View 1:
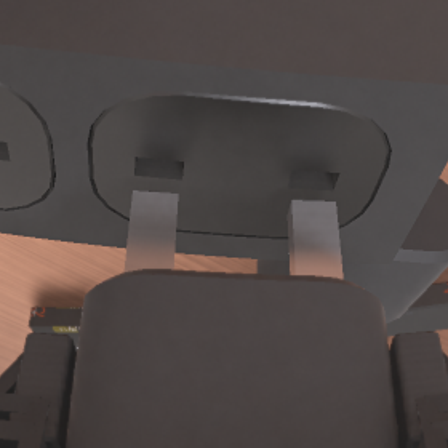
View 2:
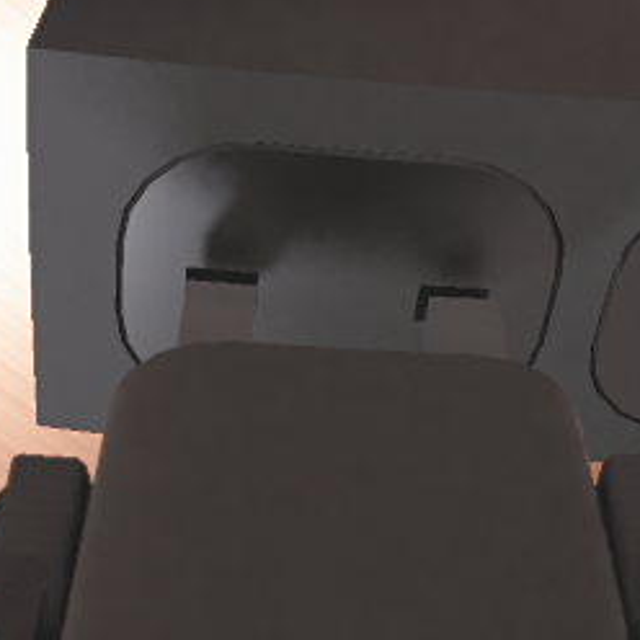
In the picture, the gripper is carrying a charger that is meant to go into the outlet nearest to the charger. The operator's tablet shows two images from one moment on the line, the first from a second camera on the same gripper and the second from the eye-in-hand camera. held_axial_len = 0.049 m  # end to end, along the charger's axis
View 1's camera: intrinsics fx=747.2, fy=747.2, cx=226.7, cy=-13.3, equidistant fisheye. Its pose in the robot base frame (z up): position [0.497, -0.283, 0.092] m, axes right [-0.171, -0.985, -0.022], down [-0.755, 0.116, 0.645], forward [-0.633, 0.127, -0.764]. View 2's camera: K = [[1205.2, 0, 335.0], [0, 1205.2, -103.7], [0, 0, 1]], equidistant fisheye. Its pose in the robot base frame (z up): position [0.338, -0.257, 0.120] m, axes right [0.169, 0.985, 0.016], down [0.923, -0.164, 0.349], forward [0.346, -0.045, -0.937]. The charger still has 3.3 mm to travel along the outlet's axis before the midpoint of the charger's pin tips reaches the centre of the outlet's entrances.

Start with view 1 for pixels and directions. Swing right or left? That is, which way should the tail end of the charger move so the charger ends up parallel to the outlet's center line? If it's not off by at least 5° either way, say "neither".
neither

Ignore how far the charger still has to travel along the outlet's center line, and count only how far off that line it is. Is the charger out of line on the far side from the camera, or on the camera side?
On the far side from the camera, 1.9 mm.

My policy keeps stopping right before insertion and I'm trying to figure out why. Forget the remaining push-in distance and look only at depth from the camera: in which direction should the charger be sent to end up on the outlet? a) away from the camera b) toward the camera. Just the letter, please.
b

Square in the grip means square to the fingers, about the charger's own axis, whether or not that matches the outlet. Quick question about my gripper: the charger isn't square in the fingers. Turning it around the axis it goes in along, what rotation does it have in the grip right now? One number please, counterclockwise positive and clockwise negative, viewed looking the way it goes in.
-5.4°

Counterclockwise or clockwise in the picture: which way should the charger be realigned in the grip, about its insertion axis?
counterclockwise

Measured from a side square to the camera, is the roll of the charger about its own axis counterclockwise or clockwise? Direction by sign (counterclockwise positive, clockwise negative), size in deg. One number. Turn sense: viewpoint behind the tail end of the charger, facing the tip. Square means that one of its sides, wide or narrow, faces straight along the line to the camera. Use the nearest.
-5.3
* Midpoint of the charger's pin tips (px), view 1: (234, 202)
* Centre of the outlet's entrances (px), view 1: (236, 175)
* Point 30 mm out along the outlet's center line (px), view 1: (233, 375)
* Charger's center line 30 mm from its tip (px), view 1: (232, 404)
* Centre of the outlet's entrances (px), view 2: (337, 298)
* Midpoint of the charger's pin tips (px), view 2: (341, 304)
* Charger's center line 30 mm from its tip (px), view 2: (344, 562)
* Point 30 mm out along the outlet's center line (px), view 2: (343, 541)
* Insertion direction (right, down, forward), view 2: [-0.02, -0.35, 0.94]
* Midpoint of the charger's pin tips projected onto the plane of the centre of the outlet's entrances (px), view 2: (340, 282)
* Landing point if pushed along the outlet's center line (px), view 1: (234, 183)

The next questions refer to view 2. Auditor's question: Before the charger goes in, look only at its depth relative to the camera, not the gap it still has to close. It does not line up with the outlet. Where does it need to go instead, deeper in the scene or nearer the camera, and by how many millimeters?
Deeper in the scene, 1.9 mm
